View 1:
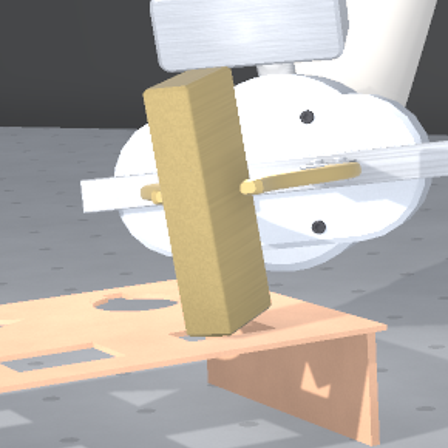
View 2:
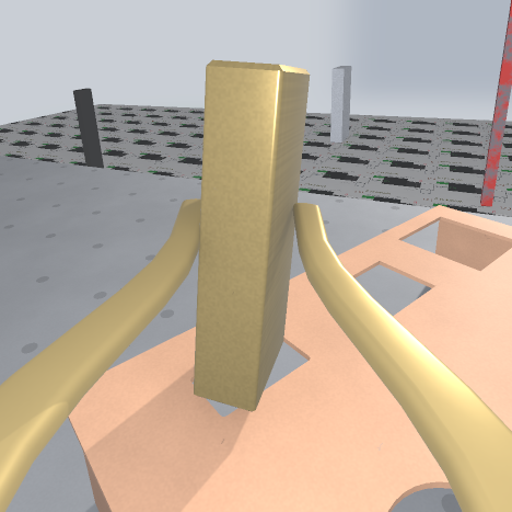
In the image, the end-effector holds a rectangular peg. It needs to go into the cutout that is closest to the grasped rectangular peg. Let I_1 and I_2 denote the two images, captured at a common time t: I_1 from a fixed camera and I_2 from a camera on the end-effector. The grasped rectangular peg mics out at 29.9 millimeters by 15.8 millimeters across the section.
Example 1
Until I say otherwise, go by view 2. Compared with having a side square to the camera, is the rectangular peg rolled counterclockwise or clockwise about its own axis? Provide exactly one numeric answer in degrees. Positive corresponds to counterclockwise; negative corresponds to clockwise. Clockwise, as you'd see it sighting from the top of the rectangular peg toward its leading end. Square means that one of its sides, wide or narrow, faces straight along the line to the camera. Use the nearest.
-16
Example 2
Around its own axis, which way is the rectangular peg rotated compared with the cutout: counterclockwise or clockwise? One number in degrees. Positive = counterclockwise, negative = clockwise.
34
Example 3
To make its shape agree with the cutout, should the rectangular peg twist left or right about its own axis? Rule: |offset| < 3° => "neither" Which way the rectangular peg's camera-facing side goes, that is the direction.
Left
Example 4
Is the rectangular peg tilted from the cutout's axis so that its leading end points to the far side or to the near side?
Near side
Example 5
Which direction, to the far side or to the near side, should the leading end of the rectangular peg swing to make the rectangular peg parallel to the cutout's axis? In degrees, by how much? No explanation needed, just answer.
Far side, 5°
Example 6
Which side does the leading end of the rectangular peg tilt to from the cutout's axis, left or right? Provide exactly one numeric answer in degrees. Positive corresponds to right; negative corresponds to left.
-6
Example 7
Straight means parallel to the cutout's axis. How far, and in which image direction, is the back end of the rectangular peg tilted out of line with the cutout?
6° to the right
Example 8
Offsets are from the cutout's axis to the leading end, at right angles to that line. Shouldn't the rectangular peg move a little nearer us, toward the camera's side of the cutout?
No
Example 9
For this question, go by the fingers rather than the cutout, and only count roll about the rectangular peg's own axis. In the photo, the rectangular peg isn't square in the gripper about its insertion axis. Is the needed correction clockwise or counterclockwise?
Counterclockwise
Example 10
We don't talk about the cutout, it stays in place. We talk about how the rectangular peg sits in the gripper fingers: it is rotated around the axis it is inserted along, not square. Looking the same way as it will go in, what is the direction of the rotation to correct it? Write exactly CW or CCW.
CCW
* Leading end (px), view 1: (230, 322)
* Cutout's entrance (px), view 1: (222, 331)
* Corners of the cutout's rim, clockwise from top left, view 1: (167, 333), (251, 320), (277, 328), (190, 342)
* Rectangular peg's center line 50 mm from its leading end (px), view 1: (202, 167)
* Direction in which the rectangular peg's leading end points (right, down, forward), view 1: [0.19, 0.96, 0.21]
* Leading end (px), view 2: (242, 367)
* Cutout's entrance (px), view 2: (251, 368)
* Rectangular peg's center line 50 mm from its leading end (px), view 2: (255, 187)
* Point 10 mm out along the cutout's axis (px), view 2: (250, 338)
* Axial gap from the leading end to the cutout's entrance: 2.2 mm
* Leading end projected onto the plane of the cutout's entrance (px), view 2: (243, 374)
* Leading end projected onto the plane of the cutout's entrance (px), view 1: (230, 329)
